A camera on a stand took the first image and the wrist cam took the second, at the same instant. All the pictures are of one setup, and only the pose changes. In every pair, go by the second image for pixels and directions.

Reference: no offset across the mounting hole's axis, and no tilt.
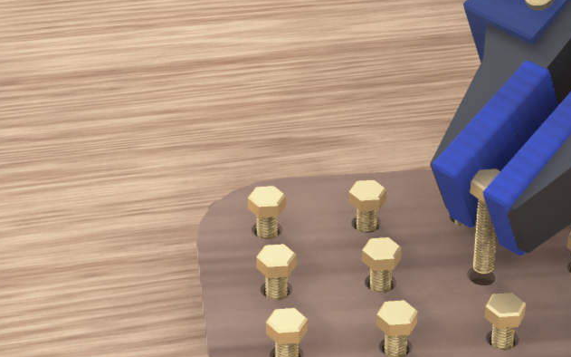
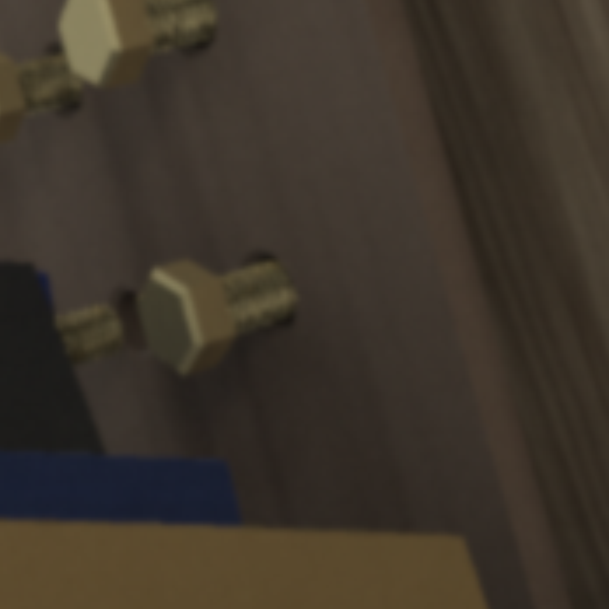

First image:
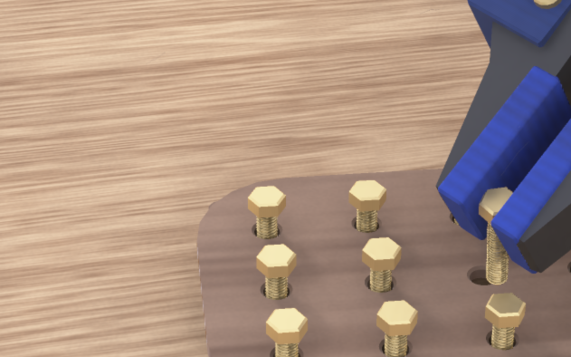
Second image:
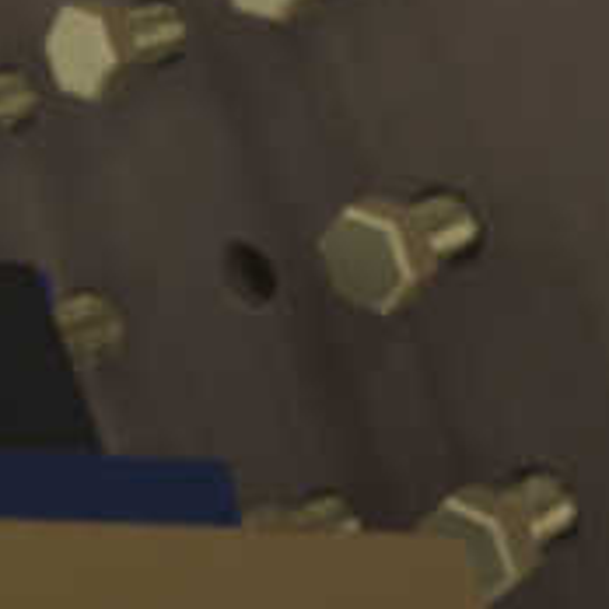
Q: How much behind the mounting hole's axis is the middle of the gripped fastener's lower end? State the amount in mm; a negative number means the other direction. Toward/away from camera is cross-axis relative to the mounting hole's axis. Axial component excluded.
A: 8.7
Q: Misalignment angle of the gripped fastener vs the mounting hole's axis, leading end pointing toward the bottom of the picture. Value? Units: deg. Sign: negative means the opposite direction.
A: 6

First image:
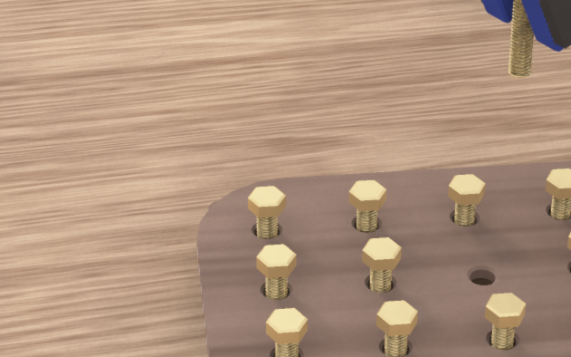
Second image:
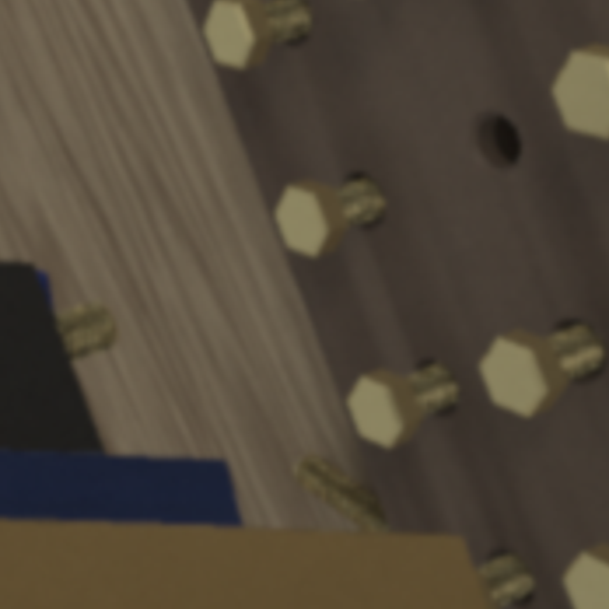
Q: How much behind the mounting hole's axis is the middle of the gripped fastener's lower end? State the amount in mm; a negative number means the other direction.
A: -0.4
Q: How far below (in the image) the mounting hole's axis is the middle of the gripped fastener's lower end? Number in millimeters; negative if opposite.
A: 3.6
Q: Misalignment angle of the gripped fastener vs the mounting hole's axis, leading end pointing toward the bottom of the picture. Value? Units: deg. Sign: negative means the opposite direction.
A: 0

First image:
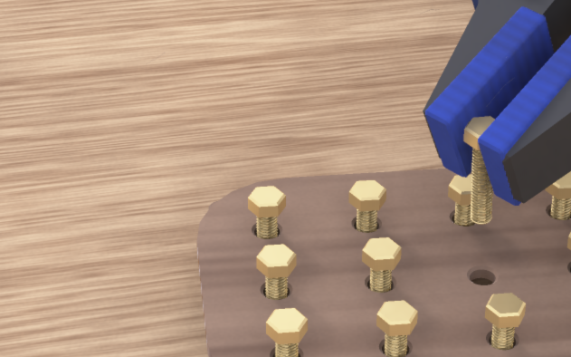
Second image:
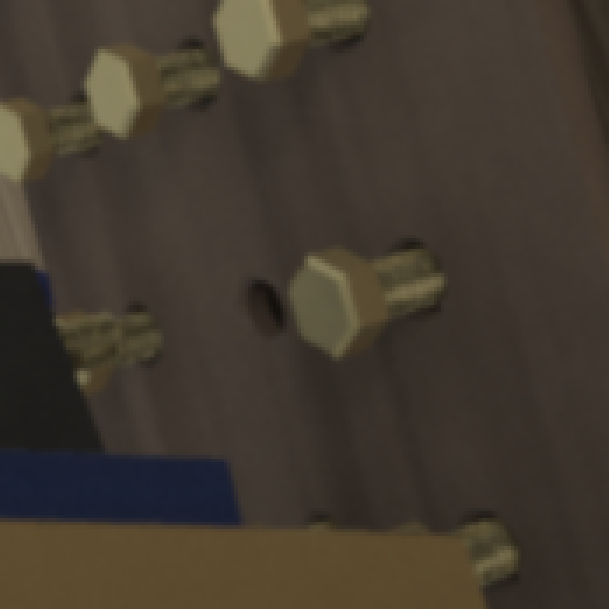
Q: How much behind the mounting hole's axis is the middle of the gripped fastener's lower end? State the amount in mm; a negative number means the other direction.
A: 0.2
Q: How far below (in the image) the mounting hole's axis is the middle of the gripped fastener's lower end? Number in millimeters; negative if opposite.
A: -1.3
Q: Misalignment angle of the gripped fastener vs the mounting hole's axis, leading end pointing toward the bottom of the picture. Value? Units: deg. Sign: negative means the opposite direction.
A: 2

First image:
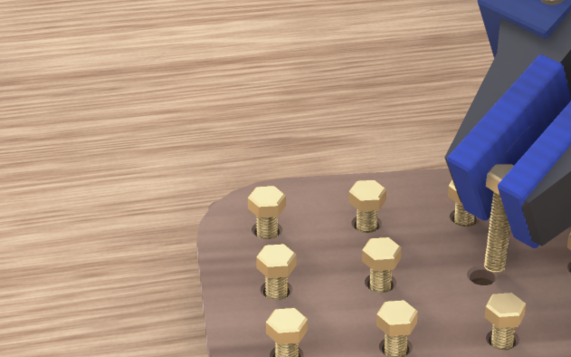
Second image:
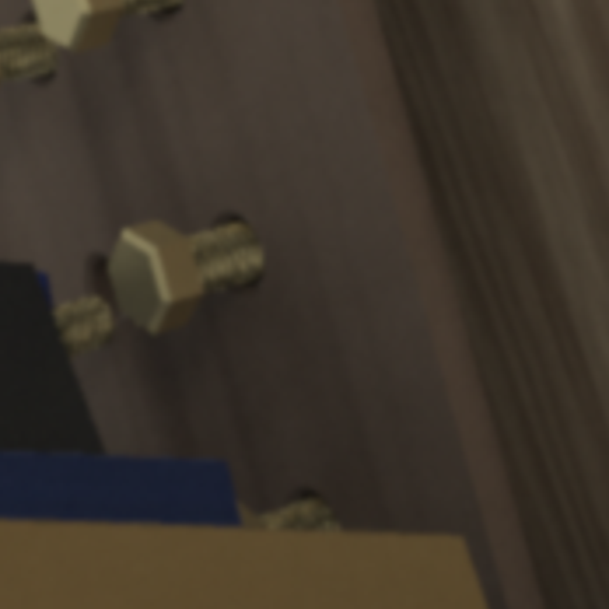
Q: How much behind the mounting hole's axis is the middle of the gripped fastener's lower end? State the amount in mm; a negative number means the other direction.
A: -0.4
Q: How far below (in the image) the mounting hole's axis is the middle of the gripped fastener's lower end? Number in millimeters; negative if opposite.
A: 2.2
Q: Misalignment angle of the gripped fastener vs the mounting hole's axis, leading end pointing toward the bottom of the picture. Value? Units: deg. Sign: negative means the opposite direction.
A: -4

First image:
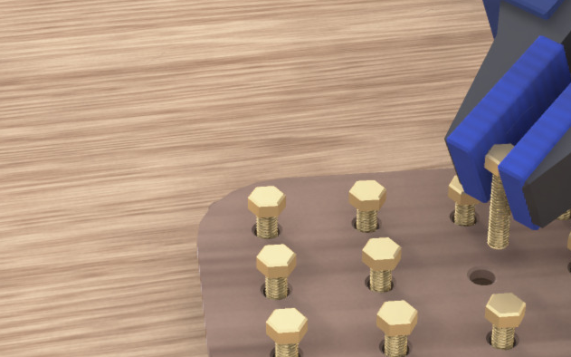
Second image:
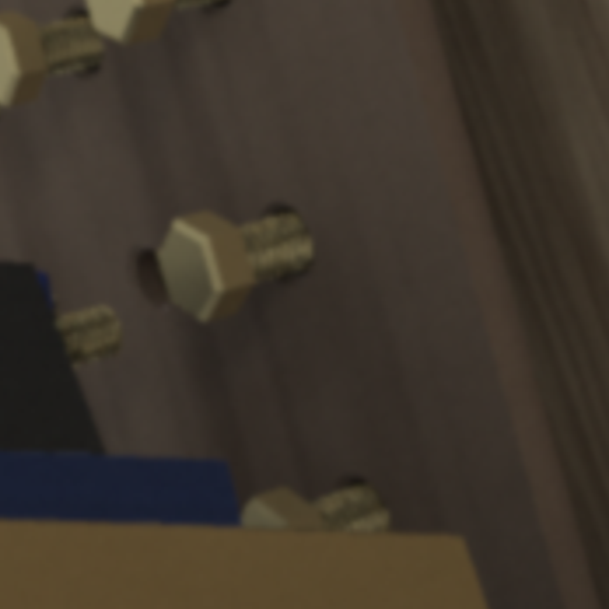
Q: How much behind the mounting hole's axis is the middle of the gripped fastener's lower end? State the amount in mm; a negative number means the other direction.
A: -1.9
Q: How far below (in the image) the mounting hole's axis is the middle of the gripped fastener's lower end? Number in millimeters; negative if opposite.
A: 2.9
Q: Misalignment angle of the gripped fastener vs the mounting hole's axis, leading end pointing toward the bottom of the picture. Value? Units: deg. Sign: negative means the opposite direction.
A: 0
